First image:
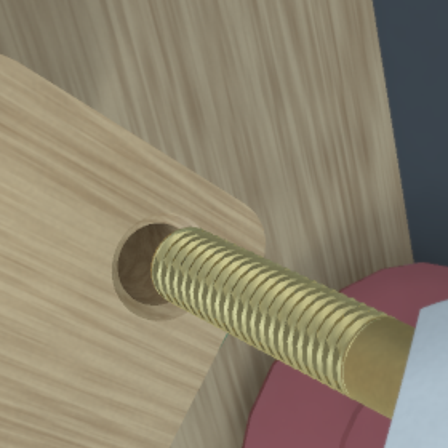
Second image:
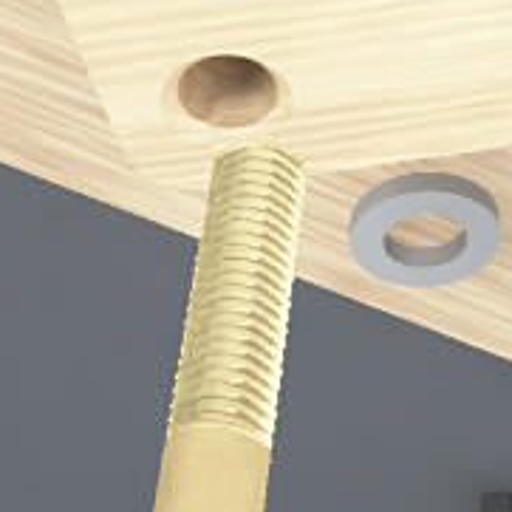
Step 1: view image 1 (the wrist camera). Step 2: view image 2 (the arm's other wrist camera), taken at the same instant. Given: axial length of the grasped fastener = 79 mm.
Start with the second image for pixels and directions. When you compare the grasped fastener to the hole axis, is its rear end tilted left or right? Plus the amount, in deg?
5° left

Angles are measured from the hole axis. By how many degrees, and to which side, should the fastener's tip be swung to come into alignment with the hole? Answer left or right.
5 degrees, left
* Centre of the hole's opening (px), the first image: [164, 267]
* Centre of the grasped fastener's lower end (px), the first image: [185, 265]
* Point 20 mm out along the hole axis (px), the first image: [238, 301]
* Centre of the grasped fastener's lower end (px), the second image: [259, 171]
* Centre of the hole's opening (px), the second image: [226, 103]
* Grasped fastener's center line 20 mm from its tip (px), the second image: [240, 298]
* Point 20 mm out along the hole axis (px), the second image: [219, 225]
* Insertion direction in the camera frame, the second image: [0.05, -0.85, 0.52]
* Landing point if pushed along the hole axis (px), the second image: [262, 106]
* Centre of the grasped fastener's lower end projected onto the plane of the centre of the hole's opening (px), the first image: [145, 247]

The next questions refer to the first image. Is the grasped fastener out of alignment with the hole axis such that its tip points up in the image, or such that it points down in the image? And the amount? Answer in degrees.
2° up

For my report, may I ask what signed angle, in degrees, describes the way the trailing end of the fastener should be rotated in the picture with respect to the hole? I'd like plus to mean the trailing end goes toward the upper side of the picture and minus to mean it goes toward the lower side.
+2°
